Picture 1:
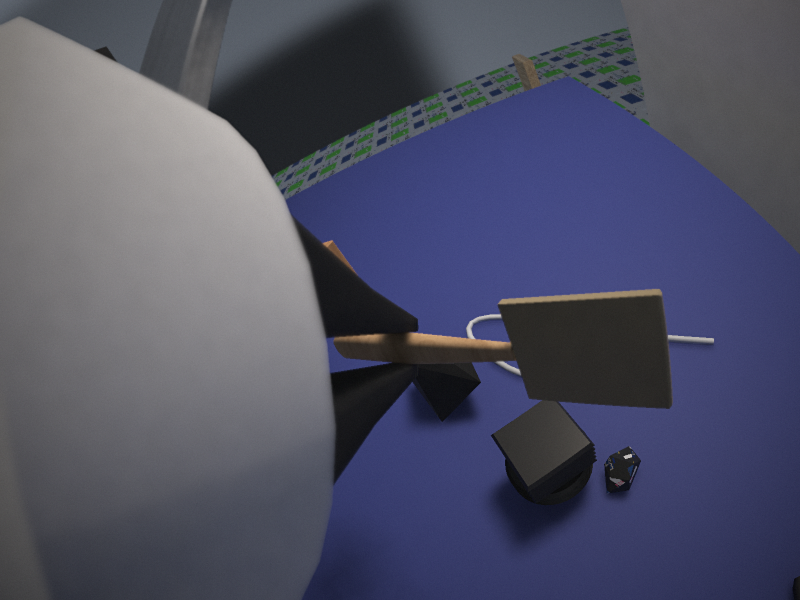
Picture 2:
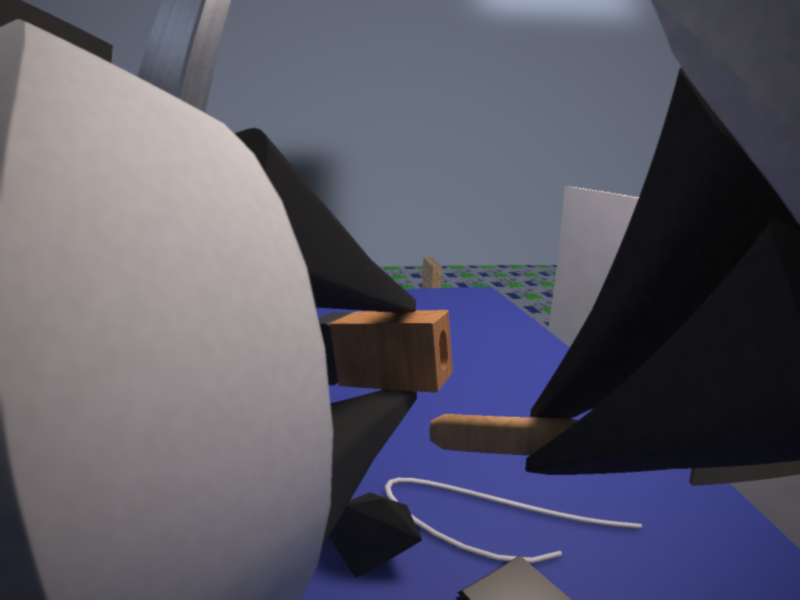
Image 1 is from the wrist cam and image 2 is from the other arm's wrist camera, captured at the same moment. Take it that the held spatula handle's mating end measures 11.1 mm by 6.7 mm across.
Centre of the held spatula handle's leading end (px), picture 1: [339, 344]
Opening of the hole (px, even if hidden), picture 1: [335, 276]
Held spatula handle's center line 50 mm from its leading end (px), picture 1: [434, 349]
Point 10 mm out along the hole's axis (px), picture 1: [350, 273]
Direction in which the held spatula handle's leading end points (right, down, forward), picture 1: [-0.68, 0.05, 0.73]
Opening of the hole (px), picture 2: [443, 349]
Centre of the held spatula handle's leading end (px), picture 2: [431, 430]
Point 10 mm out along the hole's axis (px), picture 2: [473, 350]
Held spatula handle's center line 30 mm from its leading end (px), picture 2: [531, 436]
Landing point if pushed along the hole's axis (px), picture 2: [431, 430]
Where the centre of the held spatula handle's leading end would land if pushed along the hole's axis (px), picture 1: [338, 344]

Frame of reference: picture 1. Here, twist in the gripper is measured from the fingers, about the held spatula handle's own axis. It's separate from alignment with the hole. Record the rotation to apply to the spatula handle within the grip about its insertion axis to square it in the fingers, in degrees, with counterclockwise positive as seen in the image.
-32°

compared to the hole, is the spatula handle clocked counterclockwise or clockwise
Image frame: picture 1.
clockwise

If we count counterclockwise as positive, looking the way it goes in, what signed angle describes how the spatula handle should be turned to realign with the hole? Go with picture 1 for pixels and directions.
13°

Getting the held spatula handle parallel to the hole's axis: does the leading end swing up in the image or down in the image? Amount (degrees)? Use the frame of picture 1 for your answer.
0°
